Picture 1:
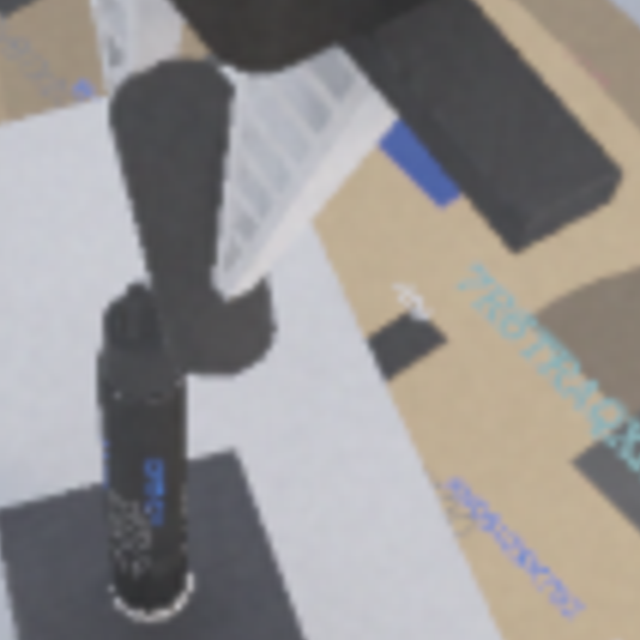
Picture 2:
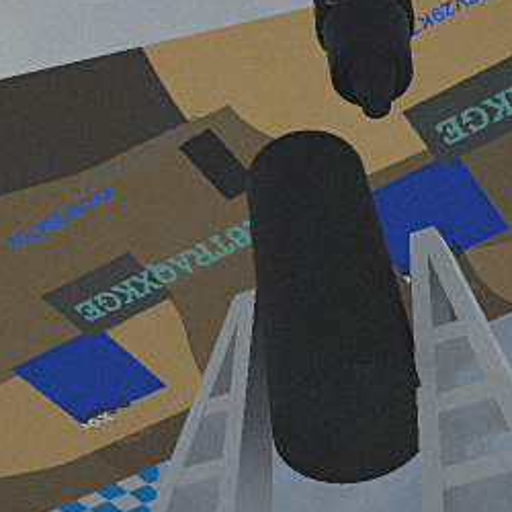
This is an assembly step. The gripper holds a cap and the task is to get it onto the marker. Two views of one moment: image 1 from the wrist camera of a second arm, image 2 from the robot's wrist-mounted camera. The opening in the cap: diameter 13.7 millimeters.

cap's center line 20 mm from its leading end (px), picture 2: [322, 267]
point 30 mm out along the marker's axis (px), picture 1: [133, 161]
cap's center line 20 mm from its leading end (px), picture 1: [201, 245]
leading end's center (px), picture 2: [305, 180]
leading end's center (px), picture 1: [220, 333]
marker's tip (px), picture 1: [138, 291]
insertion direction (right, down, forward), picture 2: [-0.05, -0.63, 0.78]
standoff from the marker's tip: 1.4 mm
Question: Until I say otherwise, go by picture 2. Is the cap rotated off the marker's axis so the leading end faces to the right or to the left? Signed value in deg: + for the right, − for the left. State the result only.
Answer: -4.9
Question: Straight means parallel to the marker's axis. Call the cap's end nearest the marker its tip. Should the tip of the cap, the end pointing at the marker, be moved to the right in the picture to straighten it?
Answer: Yes
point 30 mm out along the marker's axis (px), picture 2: [398, 266]
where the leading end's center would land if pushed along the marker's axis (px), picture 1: [220, 339]
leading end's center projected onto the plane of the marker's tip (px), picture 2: [305, 174]
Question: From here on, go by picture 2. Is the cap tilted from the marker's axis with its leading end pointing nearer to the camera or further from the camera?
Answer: further
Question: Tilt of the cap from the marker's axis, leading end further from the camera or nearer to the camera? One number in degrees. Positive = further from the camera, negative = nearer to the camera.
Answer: 7.5
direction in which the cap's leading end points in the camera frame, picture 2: [-0.12, -0.51, 0.85]
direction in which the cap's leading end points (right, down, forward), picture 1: [0.14, 0.50, 0.86]
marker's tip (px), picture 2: [376, 107]
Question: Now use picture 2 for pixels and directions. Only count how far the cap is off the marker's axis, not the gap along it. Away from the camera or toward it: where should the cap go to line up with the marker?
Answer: Toward it
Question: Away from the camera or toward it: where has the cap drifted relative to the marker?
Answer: Away from it
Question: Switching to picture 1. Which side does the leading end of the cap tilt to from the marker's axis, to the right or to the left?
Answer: right
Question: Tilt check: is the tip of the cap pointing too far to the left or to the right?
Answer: right
